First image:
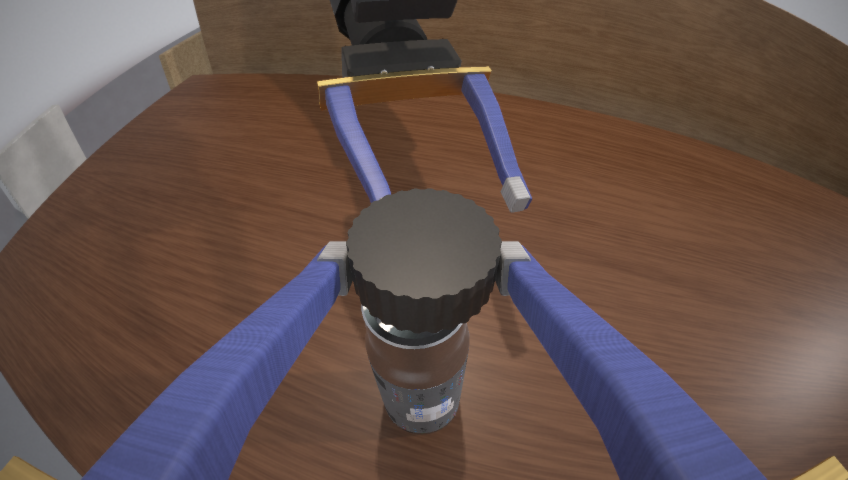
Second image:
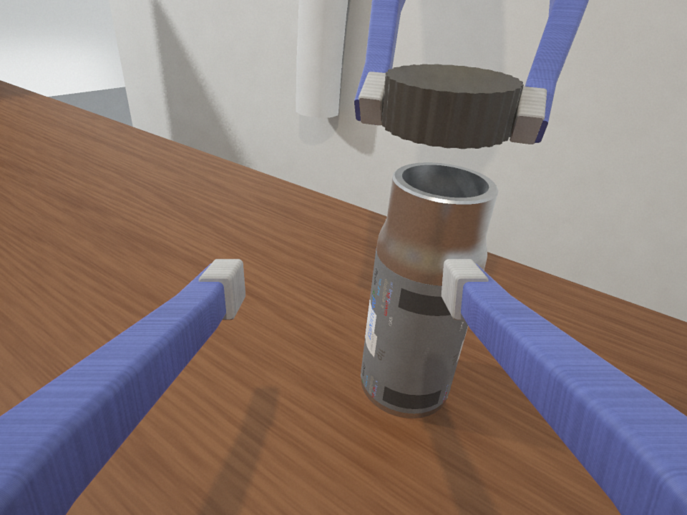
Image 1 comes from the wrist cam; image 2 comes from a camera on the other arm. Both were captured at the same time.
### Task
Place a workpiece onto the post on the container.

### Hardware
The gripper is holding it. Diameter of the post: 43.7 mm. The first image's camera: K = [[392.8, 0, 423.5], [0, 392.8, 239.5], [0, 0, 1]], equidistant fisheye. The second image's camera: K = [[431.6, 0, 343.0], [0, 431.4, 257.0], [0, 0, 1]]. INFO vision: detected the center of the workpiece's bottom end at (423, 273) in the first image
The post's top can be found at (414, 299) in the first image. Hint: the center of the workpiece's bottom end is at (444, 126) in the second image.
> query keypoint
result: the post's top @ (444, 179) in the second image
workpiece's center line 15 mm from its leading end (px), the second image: (451, 87)
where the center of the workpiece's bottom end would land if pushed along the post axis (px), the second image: (435, 176)

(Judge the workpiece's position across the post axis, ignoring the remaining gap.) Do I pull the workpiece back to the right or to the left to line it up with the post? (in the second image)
right

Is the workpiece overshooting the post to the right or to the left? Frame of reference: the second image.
left
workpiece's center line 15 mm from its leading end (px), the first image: (423, 243)
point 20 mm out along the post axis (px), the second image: (454, 131)

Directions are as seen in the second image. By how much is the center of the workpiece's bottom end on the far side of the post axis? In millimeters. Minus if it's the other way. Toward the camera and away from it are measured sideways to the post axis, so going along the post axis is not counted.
3

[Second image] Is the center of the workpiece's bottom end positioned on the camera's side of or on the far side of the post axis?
far side

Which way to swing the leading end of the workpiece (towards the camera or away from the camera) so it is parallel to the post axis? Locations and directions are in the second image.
towards
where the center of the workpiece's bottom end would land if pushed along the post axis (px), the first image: (425, 305)
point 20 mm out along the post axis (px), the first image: (412, 269)

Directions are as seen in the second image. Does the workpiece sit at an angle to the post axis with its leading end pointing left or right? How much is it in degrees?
right, 1°

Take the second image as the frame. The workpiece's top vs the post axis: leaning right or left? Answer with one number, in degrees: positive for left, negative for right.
1

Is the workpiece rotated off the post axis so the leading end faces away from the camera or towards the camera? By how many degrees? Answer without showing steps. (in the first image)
towards, 2°

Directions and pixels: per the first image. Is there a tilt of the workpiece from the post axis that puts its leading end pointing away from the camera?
no

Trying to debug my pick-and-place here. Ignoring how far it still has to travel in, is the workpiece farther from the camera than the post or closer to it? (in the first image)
Closer

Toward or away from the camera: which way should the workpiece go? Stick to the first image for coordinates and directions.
Away from the camera
